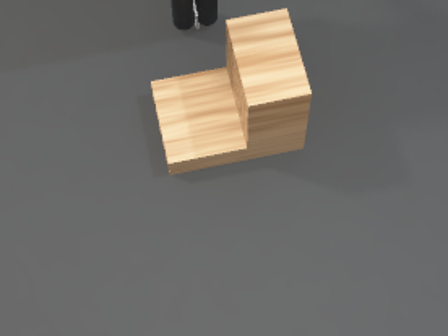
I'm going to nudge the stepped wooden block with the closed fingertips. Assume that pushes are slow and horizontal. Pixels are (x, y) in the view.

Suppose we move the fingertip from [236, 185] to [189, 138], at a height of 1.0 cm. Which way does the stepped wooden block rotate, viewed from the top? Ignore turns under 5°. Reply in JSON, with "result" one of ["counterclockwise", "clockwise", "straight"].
{"result": "clockwise"}
